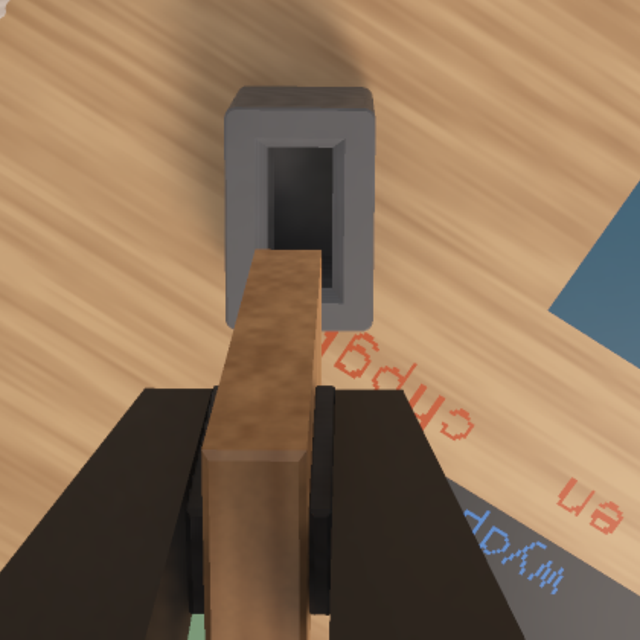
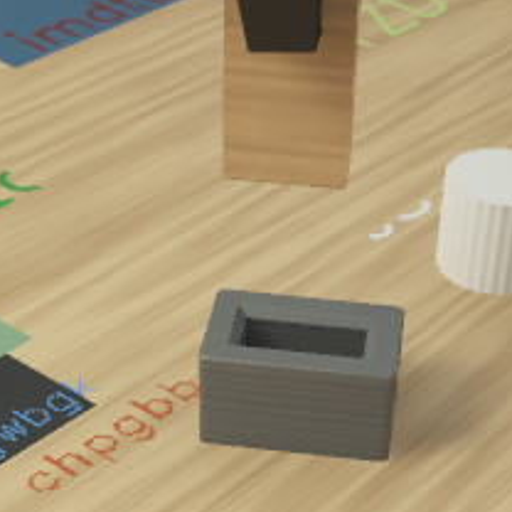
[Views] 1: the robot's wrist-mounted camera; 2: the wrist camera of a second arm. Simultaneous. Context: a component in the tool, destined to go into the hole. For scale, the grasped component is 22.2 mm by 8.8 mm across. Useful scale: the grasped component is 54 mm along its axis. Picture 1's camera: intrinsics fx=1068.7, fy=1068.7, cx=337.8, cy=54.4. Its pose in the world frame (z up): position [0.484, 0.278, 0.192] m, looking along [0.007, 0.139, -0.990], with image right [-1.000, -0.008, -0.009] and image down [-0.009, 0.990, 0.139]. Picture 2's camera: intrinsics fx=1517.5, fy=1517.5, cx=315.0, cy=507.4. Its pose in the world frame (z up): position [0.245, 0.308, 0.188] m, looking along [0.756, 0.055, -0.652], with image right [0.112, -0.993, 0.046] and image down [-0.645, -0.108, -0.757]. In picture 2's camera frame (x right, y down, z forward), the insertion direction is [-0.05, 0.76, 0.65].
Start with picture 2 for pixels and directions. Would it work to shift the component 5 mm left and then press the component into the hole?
Not yet. That move goes the wrong way. Shift the component 5 mm right. Then push it straight in.
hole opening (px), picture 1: (299,221)
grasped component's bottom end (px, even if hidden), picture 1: (289,327)
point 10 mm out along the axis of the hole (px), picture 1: (296,240)
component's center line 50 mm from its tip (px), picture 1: (258,549)
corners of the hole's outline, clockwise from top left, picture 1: (266,149), (332,150), (331,292), (266,291)
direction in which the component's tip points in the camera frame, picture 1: [0.01, -0.14, 0.99]
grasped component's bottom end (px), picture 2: (286,173)
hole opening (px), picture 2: (304,330)
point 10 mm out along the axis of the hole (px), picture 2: (306,287)
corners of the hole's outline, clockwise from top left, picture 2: (247,309), (368,321), (363,352), (238,339)
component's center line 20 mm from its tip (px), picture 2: (290,69)
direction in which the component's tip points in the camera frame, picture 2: [-0.05, 0.76, 0.65]
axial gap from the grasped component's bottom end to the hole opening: 34 mm
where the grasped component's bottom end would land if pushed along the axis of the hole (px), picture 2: (281,328)
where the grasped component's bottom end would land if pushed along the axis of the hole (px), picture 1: (300,248)
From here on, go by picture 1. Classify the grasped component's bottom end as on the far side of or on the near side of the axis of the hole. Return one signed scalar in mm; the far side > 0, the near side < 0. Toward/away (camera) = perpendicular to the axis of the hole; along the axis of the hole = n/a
4
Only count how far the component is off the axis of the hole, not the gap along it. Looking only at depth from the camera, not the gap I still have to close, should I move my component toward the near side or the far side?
Toward the near side.
